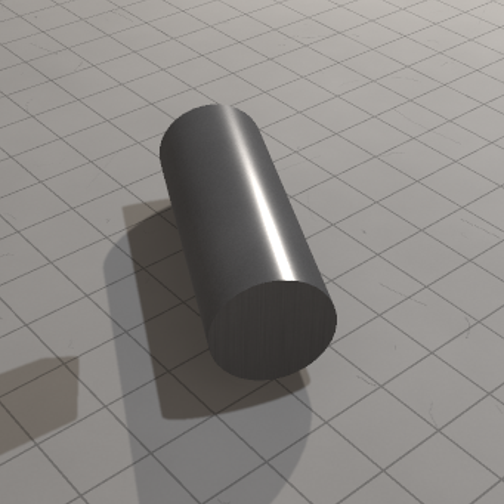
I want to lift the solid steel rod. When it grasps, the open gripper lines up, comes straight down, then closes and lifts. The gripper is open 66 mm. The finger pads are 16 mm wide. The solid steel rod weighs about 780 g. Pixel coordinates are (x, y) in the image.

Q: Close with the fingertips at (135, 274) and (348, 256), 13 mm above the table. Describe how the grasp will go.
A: It's held firmly, and lifts cleanly.
